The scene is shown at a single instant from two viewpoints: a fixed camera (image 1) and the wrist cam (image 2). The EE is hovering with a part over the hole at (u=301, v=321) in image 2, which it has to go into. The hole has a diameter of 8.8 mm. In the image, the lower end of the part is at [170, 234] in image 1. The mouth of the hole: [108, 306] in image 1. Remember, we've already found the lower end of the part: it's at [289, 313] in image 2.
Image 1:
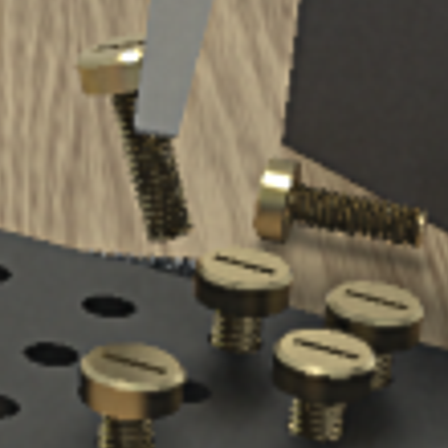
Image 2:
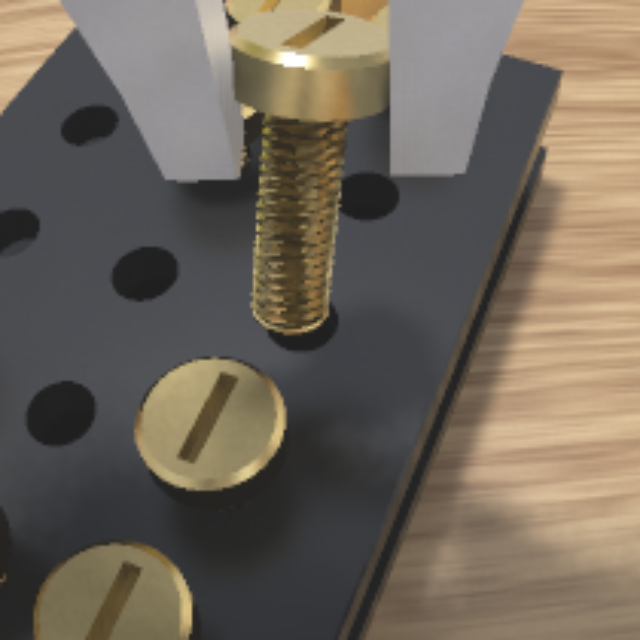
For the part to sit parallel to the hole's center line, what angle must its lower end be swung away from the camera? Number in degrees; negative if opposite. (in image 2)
19
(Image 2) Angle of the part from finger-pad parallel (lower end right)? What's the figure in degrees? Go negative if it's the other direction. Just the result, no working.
-8
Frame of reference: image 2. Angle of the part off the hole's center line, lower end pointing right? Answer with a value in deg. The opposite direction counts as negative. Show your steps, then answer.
Lower end at [289, 313]
30 mm back along its center line: [314, 35]
If it were straight, that would be at [264, 95]
The difference has a component of 57.5 px right
At about 12.02 px/mm, that's 57.5 / 12.02 = 4.8 mm
Its upper end leans asin(4.8 / 30) = 9° that way, so its lower end points left
Answer: -9
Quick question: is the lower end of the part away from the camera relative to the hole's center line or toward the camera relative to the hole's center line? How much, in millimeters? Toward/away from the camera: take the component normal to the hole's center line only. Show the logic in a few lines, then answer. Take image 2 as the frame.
Image 2: lower end at [289, 313], hole at [301, 321]
Image 1: lower end at [170, 234], hole at [108, 306]
Let g be the gap along the axis, d the offset away from image 2's camera, and s the offset to the right in image 2
s ≈ -1.3 mm
In image 2 it looks 1.0 mm out along the axis: 0.57 g + 0.82 d + 0.01 s = 1.0
In image 1 it looks 12.2 mm out along the axis: 0.91 g - 0.05 d + 0.4 s = 12.2
Solving: g = 13.5 mm, d = -8.2 mm
Answer: Toward, 8.2 mm
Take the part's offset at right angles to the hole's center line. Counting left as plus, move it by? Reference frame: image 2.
-1.3 mm
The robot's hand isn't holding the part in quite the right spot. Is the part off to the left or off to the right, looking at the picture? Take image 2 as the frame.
It's off to the left.
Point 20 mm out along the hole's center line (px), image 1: [120, 188]
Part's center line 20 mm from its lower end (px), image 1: [138, 111]
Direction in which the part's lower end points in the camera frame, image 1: [0.22, 0.89, 0.40]
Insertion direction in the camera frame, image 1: [-0.13, 0.85, 0.51]
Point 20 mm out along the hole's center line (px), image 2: [290, 211]
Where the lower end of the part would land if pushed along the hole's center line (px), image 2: [297, 381]
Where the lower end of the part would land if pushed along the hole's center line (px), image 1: [161, 313]
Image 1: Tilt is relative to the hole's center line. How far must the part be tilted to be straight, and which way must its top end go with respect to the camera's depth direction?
7 degrees, top end toward the camera
